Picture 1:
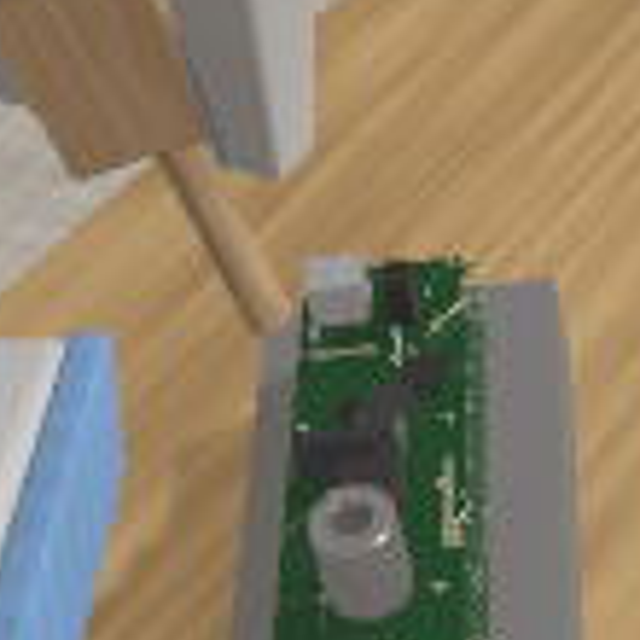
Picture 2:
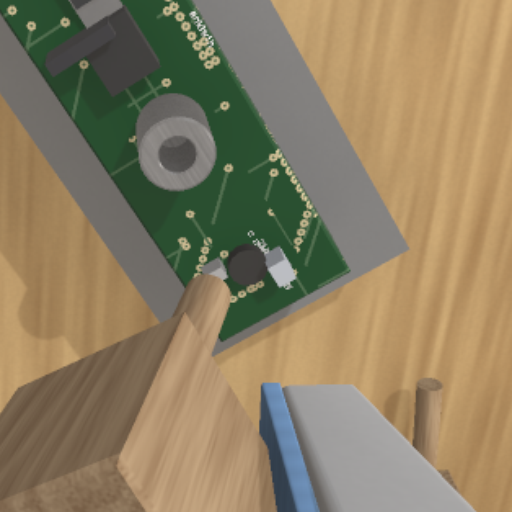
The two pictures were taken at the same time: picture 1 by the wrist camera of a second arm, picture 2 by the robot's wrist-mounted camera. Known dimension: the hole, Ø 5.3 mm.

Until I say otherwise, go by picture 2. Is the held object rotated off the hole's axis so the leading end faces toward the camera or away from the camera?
Away

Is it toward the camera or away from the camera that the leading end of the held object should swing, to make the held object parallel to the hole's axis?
Toward

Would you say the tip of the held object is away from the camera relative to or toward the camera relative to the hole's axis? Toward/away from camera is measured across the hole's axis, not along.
Away

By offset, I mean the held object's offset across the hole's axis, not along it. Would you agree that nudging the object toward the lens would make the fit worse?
No

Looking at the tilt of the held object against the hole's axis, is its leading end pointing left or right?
Right

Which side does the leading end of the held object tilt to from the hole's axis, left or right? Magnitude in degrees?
Right, 15°
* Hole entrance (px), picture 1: (351, 517)
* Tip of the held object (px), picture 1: (271, 320)
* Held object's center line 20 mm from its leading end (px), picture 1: (193, 173)
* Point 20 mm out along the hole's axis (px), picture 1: (316, 404)
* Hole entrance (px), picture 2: (177, 155)
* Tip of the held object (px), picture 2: (207, 295)
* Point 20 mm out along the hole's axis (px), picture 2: (188, 207)
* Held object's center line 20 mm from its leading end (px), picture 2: (169, 387)
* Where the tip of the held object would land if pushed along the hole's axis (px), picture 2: (182, 178)
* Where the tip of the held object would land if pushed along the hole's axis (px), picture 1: (339, 540)

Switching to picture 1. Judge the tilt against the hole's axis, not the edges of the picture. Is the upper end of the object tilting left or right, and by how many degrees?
Left, 9 degrees
